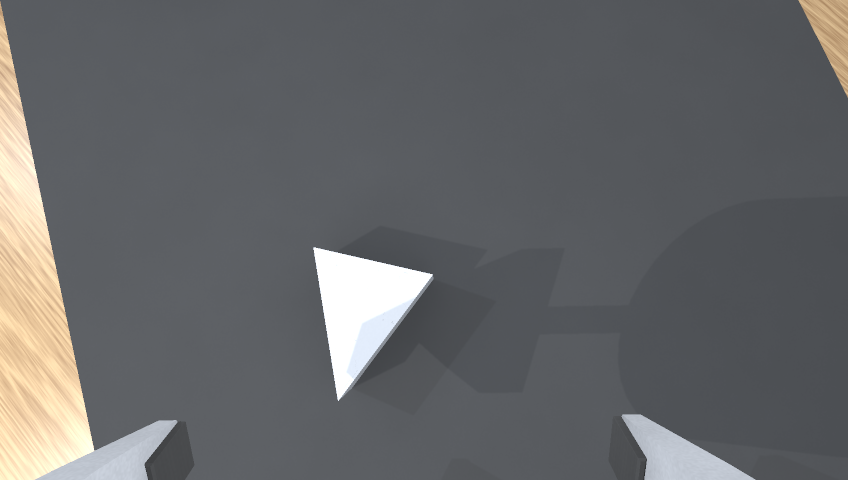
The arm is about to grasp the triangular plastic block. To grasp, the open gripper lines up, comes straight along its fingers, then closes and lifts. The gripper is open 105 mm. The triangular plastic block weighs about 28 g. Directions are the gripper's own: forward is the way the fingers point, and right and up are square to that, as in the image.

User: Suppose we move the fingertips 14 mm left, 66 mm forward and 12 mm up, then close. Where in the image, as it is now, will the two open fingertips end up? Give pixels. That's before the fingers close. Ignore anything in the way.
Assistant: (236, 295) and (512, 290)

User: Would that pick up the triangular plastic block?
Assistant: Yes.

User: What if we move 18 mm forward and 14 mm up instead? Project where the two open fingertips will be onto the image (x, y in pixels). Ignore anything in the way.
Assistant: (215, 355) and (589, 349)

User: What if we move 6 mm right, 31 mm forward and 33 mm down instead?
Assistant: (272, 459) and (586, 455)
